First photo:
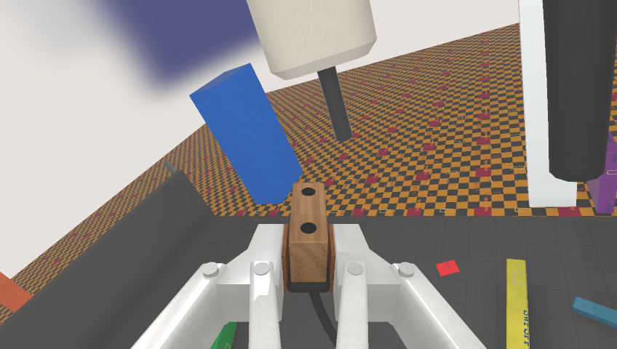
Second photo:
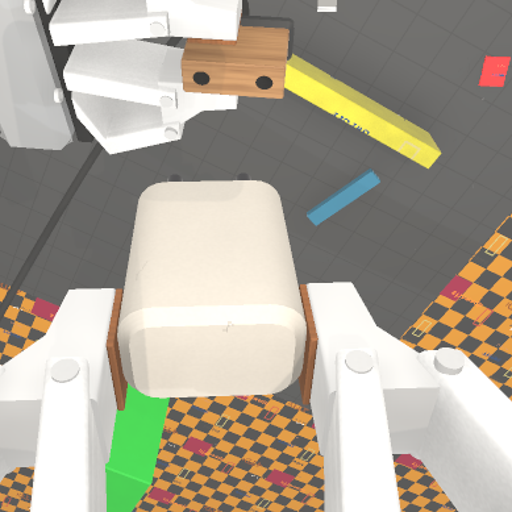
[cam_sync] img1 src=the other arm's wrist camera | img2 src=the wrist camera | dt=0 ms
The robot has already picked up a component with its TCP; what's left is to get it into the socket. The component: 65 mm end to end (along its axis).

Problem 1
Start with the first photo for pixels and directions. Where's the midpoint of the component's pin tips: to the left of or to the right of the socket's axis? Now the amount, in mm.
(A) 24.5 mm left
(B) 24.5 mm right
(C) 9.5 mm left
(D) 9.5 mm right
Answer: D
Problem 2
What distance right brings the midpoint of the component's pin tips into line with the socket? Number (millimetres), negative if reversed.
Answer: -9.5
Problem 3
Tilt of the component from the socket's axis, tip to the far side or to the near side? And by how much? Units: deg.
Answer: Near side, 8.6°
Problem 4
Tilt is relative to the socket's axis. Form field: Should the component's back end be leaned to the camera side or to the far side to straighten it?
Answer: The back end should be leaned 8.6° to the camera side.
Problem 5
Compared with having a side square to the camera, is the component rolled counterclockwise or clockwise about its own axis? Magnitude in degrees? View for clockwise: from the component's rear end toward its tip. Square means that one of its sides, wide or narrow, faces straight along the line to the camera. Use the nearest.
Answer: Clockwise, 0.2°
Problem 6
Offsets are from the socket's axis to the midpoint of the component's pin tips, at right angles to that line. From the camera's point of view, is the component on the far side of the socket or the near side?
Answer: The near side
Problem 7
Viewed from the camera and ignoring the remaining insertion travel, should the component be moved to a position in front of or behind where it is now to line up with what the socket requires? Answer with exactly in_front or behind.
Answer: behind
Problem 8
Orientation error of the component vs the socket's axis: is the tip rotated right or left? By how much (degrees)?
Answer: Right, 17.4°
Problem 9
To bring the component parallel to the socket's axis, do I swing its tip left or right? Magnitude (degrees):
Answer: Left, 17.4°
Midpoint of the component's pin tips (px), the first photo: [342, 128]
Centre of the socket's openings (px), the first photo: [308, 208]
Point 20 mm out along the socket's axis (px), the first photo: [308, 158]
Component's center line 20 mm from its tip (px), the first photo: [322, 55]
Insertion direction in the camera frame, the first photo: [0.00, 0.83, 0.56]
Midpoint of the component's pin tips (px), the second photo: [209, 179]
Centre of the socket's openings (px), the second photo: [232, 80]
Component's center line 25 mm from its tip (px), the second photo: [210, 233]
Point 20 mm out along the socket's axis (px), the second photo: [224, 126]
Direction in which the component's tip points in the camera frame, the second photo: [-0.04, -0.57, 0.82]
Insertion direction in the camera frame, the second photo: [0.13, -0.78, 0.61]
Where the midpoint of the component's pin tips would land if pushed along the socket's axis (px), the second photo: [223, 103]
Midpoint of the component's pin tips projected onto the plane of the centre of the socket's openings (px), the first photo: [336, 214]
